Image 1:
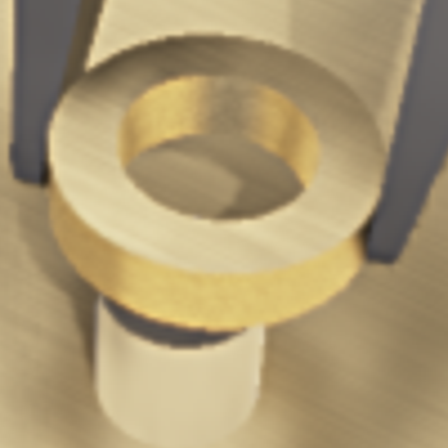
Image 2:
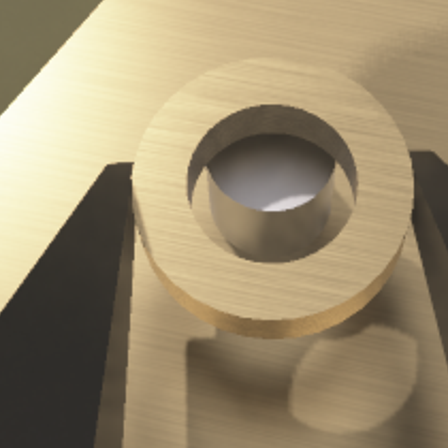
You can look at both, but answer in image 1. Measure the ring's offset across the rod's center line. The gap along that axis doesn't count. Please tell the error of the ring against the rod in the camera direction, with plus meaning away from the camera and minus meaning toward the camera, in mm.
+8.5 mm
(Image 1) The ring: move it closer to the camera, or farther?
Closer
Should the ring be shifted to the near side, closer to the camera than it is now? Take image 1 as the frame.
Yes
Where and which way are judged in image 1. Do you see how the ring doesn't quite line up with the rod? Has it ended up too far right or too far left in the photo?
It's ended up too far right.
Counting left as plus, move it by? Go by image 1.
2.2 mm
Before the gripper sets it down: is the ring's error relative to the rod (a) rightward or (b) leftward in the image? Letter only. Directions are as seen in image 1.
a
